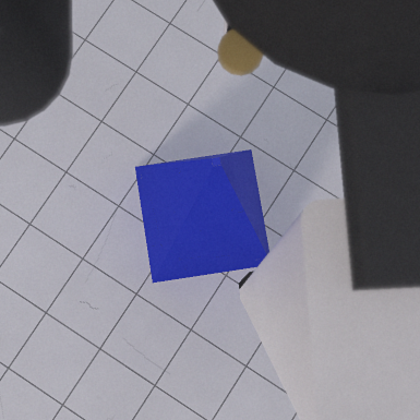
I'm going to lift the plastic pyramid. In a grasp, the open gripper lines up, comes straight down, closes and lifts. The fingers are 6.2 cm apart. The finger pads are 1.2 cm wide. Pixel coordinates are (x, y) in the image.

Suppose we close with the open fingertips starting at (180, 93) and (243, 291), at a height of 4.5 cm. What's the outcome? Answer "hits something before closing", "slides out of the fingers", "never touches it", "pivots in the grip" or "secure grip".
secure grip
